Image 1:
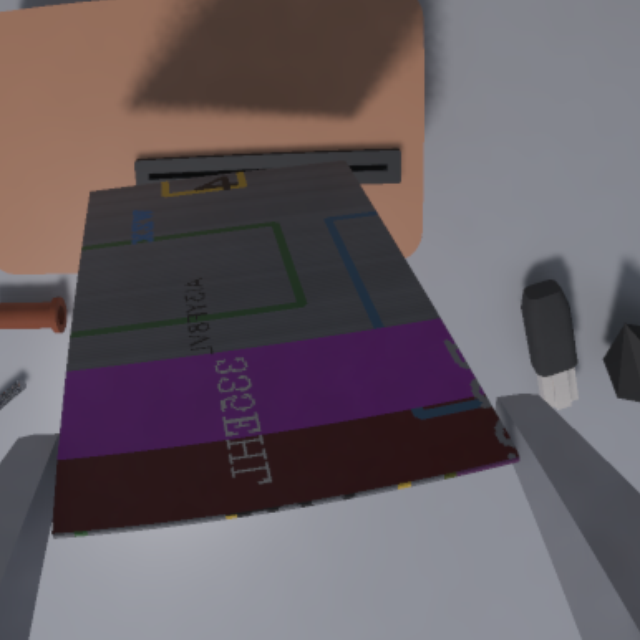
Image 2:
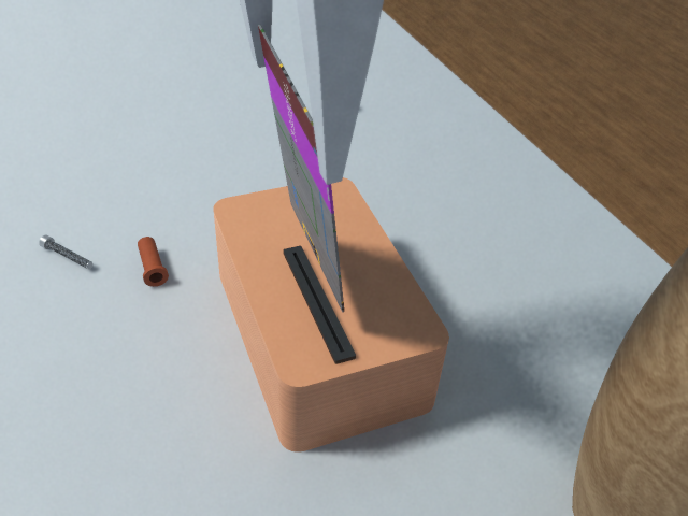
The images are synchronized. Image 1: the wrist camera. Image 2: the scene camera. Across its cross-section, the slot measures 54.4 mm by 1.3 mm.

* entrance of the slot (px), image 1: (267, 171)
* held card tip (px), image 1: (218, 176)
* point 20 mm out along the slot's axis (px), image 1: (264, 197)
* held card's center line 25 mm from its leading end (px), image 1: (231, 235)
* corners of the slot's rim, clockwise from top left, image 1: (153, 173), (382, 164), (382, 170), (153, 179)
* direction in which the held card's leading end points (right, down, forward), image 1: [-0.18, -0.49, 0.86]
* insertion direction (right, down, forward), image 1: [0.01, -0.34, 0.94]
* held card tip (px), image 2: (316, 255)
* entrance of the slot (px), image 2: (317, 298)
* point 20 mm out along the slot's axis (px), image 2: (318, 260)
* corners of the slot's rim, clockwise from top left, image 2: (293, 254), (296, 253), (343, 348), (339, 349)
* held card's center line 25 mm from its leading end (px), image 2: (310, 214)
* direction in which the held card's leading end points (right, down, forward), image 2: [0.05, 0.56, 0.83]
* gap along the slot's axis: 13.0 mm
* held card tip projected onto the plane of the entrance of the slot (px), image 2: (315, 280)
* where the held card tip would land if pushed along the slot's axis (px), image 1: (224, 161)

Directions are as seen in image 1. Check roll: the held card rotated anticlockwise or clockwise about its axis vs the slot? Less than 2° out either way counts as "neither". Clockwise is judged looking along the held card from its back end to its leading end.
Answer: neither

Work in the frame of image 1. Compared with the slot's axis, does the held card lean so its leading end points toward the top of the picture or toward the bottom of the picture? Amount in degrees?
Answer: 9.7° up

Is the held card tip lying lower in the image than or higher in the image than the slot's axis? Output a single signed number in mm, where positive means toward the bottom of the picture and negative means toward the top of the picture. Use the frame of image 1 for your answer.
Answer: -2.4

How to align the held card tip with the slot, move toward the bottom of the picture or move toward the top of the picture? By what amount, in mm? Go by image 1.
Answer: 2.4 mm down

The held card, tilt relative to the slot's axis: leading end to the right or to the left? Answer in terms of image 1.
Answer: left

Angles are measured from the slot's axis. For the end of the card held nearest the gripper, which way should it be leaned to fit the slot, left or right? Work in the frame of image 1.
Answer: left

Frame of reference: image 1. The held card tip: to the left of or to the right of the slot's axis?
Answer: left

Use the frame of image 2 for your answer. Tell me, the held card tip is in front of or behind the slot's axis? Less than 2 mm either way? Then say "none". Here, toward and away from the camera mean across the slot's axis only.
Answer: behind
